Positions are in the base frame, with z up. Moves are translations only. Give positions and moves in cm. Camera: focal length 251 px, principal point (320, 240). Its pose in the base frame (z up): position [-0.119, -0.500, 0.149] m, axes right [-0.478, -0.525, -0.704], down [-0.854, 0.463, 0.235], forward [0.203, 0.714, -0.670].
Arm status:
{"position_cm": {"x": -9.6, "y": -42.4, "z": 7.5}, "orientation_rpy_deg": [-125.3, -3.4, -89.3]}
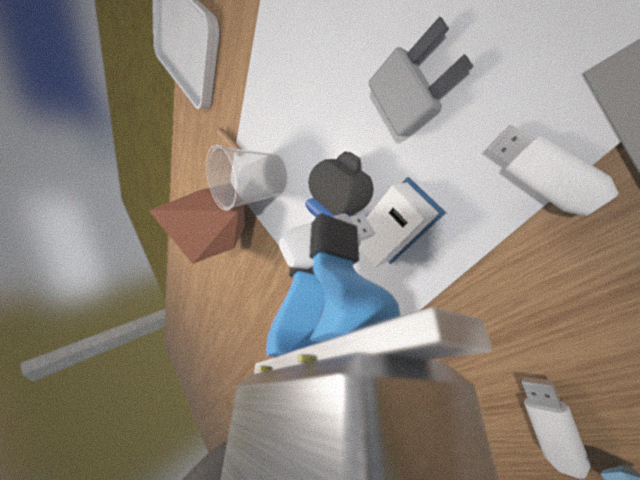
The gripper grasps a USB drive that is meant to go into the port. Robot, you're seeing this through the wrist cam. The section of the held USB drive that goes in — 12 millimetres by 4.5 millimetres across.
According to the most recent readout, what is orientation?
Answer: [-125.3, -3.4, -89.3]
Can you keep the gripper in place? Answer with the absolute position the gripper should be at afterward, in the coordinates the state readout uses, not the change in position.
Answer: {"x": -9.6, "y": -42.4, "z": 7.5}
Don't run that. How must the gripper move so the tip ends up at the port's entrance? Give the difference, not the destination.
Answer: {"x": -0.2, "y": 0.0, "z": -2.8}
